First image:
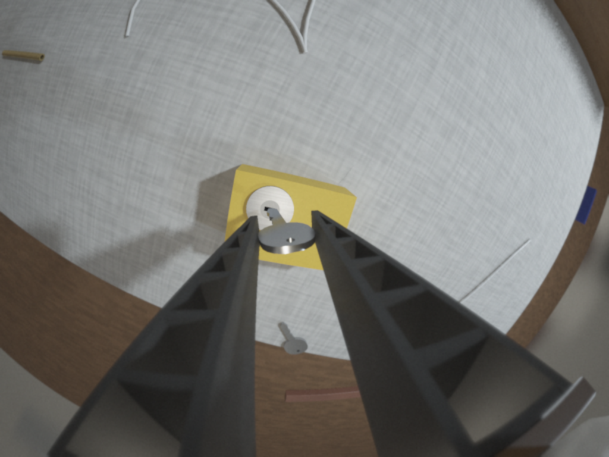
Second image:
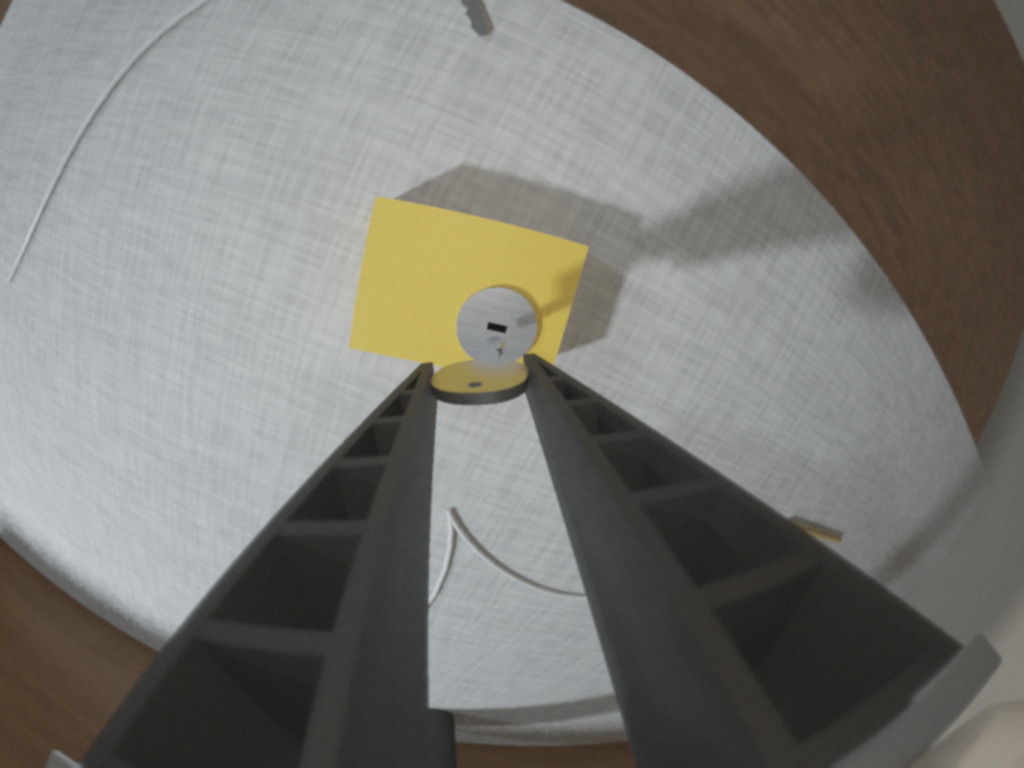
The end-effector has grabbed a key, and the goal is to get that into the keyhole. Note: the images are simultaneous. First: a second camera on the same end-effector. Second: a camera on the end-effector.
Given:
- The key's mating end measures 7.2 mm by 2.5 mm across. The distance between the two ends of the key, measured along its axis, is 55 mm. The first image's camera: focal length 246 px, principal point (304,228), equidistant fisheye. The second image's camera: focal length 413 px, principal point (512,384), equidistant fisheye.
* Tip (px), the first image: (270,210)
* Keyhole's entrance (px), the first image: (270,209)
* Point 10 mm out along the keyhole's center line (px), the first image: (269,214)
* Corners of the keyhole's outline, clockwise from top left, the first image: (264,206), (276,208), (275,213), (263,210)
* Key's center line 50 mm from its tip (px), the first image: (291,243)
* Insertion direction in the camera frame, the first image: [-0.12, -0.38, 0.92]
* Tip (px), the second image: (497,339)
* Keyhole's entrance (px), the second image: (496,327)
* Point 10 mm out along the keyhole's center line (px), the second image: (499,334)
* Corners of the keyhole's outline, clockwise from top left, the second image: (488,321), (507,326), (505,333), (486,329)
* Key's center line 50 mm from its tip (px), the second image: (475,391)
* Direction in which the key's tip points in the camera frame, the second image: [0.08, -0.37, 0.93]
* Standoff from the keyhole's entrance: 9 mm
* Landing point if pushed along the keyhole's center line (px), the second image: (495,333)
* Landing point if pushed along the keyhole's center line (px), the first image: (270,206)
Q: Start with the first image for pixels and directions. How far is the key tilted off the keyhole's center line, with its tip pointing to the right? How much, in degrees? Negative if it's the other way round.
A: -11
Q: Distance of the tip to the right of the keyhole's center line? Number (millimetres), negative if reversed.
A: 0
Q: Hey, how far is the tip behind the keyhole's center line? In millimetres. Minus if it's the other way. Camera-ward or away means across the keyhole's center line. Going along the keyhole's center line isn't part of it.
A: -3
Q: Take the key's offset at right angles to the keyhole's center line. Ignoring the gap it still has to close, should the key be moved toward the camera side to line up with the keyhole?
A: No
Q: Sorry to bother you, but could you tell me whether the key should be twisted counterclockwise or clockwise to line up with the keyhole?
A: Clockwise
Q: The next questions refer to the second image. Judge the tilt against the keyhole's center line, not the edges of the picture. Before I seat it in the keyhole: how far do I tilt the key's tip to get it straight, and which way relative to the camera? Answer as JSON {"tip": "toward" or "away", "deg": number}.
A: {"tip": "toward", "deg": 4}
